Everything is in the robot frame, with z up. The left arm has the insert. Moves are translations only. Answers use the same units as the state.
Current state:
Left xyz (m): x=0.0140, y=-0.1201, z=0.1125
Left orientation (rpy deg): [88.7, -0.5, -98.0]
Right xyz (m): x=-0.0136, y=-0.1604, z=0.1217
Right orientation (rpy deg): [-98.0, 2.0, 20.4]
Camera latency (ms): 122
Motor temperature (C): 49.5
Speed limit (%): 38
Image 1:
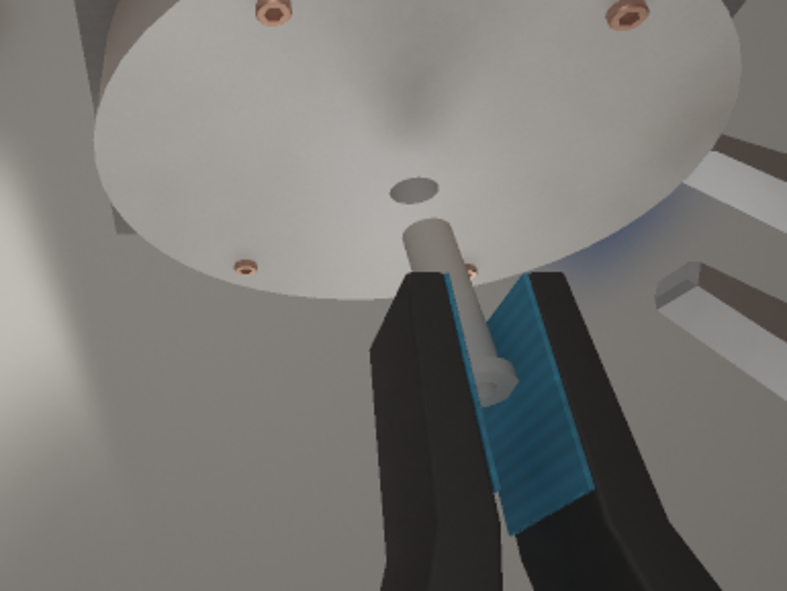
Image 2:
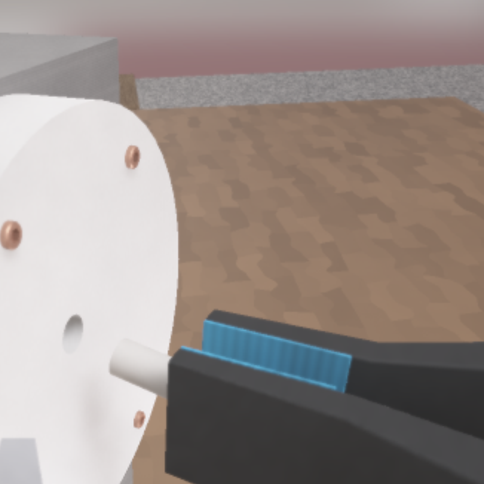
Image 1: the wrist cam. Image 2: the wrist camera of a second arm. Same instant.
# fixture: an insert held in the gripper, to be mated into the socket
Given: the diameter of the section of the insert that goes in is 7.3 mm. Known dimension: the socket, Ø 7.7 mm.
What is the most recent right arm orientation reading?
[-98.0, 2.0, 20.4]

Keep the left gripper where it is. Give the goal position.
x=0.0140, y=-0.1201, z=0.1125
